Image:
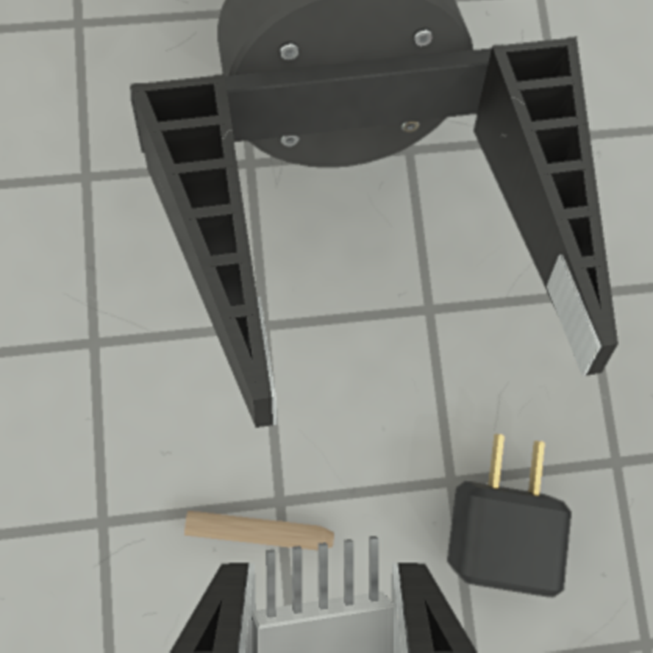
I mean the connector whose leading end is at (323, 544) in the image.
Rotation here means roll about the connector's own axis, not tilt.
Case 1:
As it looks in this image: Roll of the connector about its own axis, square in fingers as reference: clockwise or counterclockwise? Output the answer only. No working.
counterclockwise
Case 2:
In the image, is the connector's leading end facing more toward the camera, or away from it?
toward
